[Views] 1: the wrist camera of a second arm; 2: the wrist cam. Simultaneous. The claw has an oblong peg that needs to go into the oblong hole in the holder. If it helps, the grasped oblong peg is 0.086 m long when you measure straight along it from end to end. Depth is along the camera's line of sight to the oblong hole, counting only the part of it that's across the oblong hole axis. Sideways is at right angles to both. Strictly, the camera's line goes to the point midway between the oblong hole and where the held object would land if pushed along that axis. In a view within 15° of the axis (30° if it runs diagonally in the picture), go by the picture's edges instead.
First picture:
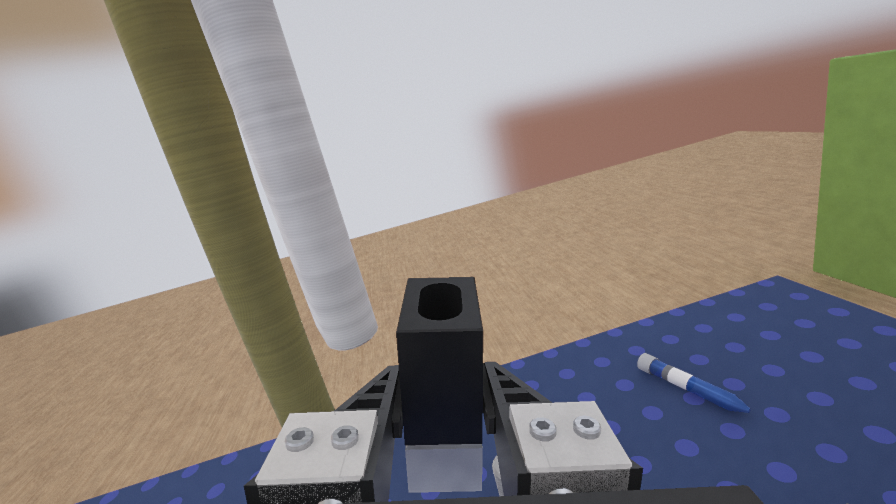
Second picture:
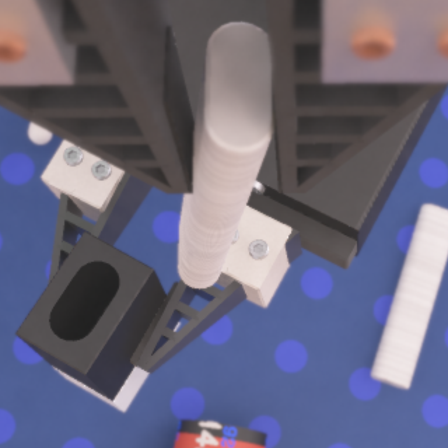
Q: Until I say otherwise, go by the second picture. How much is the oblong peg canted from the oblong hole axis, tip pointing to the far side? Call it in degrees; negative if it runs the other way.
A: 9

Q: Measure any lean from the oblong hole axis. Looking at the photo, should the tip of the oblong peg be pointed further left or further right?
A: It should be pointed further right.

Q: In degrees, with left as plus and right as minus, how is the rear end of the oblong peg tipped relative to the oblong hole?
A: -6°

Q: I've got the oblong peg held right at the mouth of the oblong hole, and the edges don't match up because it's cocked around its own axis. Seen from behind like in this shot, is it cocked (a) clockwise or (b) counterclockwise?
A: b

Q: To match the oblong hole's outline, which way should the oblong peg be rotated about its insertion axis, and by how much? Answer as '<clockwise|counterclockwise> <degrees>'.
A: clockwise 30
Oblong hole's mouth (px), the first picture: x=440, y=299
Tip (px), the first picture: x=346, y=327
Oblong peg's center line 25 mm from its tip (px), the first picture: x=301, y=199
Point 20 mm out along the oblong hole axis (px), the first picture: x=437, y=220
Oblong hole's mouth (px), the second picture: x=84, y=300
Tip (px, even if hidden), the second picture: x=199, y=248
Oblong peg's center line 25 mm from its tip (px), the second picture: x=208, y=215
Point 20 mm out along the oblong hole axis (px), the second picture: x=62, y=272
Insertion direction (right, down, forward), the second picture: [0.01, 0.31, 0.95]
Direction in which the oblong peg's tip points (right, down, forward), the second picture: [-0.16, 0.22, 0.96]
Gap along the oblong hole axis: 5.7 mm
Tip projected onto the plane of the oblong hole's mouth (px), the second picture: x=202, y=256
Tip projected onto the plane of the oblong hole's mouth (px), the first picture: x=349, y=353

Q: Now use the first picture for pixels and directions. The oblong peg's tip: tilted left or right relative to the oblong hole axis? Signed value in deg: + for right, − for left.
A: 11
